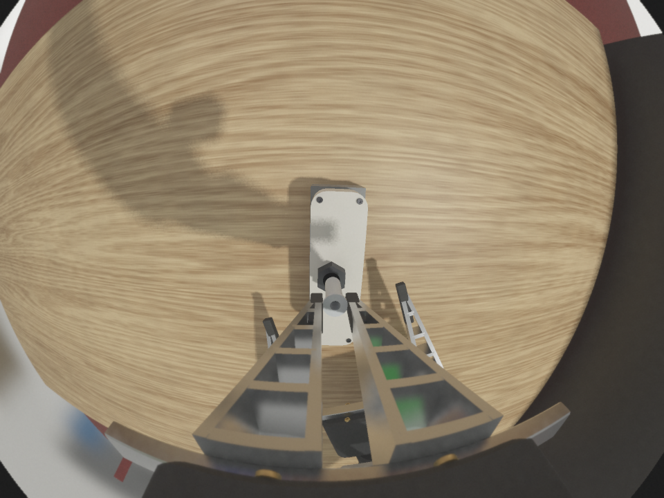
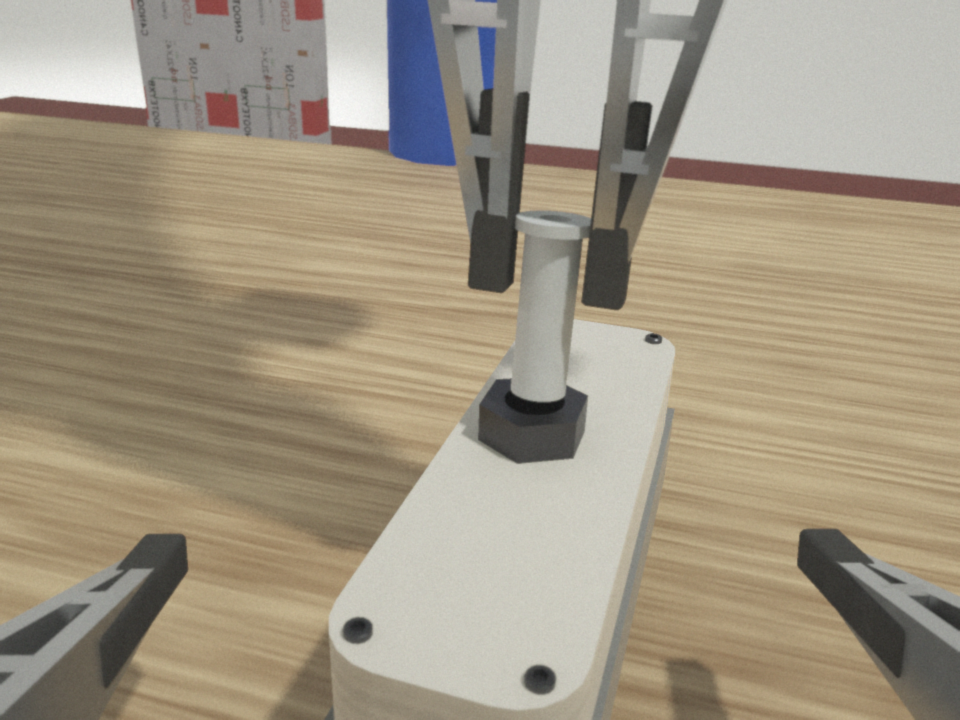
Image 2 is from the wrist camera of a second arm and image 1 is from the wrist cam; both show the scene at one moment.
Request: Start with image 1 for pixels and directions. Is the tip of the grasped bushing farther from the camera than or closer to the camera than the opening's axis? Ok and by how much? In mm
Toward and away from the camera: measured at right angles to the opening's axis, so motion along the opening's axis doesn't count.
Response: 1.3 mm farther
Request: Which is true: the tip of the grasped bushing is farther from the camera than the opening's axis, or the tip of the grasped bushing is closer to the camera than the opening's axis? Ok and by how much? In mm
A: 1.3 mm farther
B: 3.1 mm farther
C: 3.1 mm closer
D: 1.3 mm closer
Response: A
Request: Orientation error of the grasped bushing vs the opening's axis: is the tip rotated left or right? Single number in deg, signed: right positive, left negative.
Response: -1.0
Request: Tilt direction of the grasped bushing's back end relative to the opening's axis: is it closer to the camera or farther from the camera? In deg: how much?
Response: 5.8° closer
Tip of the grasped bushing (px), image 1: [332, 284]
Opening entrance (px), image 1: [331, 280]
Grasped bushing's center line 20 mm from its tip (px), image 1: [334, 297]
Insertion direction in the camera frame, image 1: [-0.02, -0.30, 0.95]
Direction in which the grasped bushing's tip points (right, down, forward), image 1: [-0.03, -0.21, 0.98]
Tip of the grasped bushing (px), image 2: [538, 390]
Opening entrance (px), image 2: [534, 399]
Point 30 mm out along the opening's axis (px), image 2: [545, 242]
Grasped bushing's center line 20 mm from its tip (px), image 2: [549, 282]
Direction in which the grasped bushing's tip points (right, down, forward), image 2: [-0.07, 0.93, 0.36]
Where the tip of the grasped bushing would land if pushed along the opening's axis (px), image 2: [537, 403]
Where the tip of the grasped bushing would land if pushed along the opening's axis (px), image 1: [332, 282]
